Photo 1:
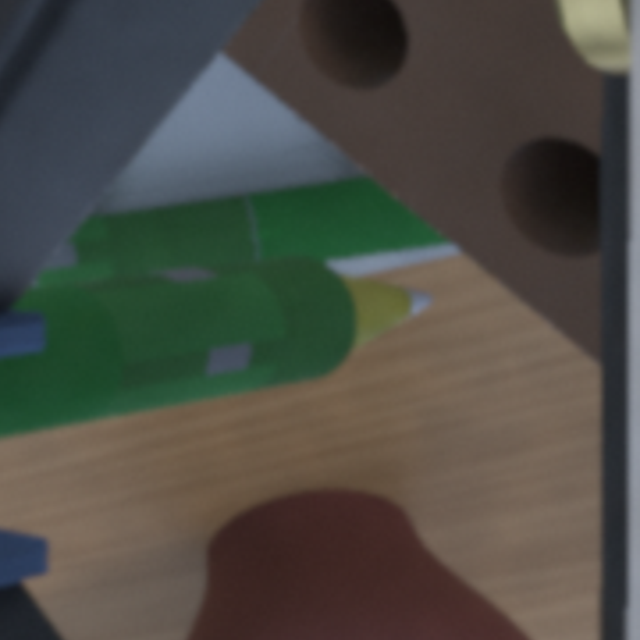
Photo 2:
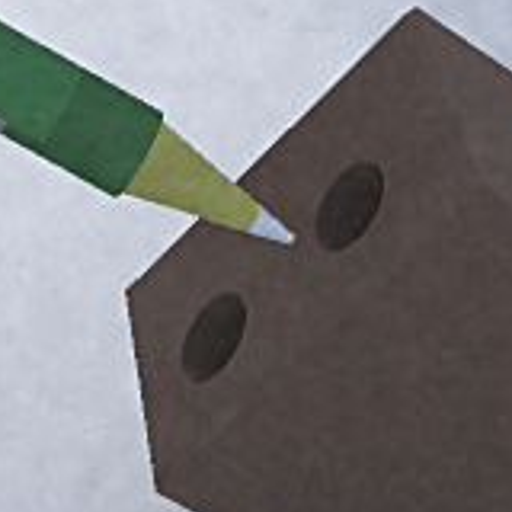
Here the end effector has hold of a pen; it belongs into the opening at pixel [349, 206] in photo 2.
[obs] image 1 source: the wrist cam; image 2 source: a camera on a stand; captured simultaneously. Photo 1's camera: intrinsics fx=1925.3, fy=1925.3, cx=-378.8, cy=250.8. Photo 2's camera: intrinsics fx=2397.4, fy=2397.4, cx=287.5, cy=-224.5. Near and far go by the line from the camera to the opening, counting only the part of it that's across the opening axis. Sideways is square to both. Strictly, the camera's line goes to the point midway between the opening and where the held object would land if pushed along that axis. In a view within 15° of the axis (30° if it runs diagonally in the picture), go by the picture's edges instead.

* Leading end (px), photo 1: (426, 298)
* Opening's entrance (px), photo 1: (561, 197)
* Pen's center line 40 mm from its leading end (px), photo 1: (34, 359)
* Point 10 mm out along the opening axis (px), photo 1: (479, 255)
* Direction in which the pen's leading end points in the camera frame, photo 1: [0.80, -0.07, 0.60]
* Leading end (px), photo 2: (291, 240)
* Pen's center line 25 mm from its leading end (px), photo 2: (28, 93)
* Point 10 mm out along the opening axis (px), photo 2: (264, 153)
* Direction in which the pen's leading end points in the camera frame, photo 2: [0.85, 0.50, 0.13]
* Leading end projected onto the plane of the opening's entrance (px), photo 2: (353, 277)
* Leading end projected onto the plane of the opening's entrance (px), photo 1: (483, 258)
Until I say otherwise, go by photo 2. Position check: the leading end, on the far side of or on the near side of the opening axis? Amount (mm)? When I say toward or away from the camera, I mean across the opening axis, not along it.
Near side, 6.3 mm
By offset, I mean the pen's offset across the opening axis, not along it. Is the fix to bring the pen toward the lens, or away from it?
Away from the lens, 6.3 mm.
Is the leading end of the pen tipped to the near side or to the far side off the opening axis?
Near side
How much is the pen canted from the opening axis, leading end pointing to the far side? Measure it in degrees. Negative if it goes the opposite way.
-19
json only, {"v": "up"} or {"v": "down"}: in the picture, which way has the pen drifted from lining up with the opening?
{"v": "down"}
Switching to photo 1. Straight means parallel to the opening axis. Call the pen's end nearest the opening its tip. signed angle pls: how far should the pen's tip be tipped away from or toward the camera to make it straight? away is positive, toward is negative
-13°
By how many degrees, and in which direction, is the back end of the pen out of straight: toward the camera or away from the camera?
13°, toward the camera
